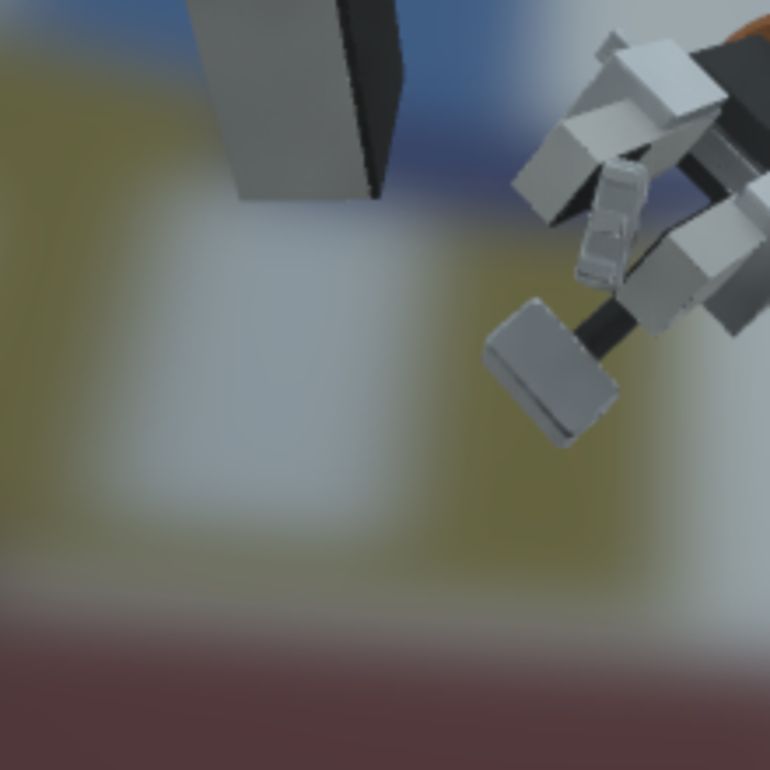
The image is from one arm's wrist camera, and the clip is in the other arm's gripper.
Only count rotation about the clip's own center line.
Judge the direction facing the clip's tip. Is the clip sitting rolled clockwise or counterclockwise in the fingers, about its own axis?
counterclockwise
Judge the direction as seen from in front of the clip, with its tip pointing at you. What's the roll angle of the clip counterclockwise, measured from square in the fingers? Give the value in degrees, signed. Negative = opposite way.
32
